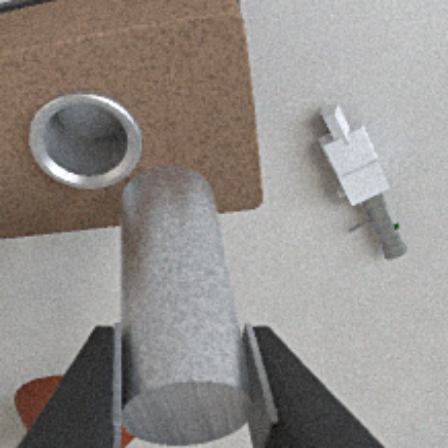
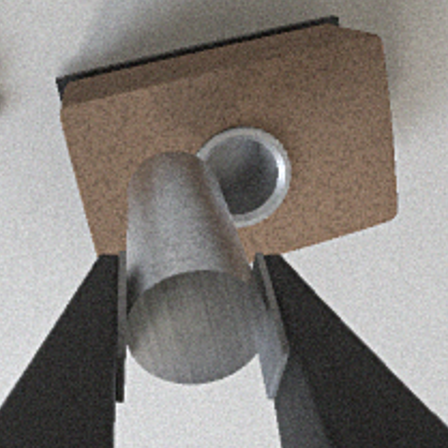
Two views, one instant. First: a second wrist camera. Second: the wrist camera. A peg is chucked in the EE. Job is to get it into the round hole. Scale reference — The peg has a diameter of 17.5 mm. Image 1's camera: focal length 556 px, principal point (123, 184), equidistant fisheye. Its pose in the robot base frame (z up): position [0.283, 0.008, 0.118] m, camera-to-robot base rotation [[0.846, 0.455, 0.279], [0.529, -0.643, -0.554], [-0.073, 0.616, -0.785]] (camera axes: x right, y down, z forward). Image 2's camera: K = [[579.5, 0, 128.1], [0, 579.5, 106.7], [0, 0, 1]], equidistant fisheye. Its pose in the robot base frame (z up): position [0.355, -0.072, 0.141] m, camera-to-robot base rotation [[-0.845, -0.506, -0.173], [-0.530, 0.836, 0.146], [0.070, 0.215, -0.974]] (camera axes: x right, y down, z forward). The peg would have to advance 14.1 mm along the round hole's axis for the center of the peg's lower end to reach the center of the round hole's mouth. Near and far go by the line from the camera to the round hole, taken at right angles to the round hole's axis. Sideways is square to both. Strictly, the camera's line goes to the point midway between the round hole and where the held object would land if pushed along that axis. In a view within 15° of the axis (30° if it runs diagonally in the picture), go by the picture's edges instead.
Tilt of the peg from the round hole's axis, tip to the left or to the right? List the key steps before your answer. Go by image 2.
Tip at (173, 194)
30 mm back along its center line: (187, 273)
If it were straight, that would be at (203, 268)
The difference has a component of 16.1 px to the left
At about 7.0 px/mm, that's 16.1 / 7.0 = 2.3 mm
Its rear end leans asin(2.3 / 30) = 4° that way, so its tip points to the right
Answer: right
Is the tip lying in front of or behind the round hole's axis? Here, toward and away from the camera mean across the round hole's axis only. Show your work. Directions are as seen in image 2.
Image 2: tip at (173, 194), round hole at (241, 179)
Image 1: tip at (167, 203), round hole at (84, 145)
Let g be the gap along the axis, d the offset away from image 2's camera, and s the offset to the right in image 2
s ≈ -13.5 mm
In image 2 it looks -5.7 mm out along the axis: 0.42 g + 0.9 d + 0.11 s = -5.7
In image 1 it looks 7.1 mm out along the axis: 0.57 g - 0.59 d + 0.57 s = 7.1
Solving: g = 14.2 mm, d = -11.3 mm
Answer: in front
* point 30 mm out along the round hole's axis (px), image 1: (60, 248)
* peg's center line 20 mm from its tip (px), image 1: (175, 282)
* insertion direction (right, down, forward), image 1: [0.07, -0.62, 0.78]
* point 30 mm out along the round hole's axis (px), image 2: (285, 237)
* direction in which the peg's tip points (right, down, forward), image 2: [0.00, -0.24, 0.97]
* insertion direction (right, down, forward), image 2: [-0.07, -0.21, 0.97]
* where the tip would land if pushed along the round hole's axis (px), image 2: (163, 170)
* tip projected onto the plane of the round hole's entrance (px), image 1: (168, 159)
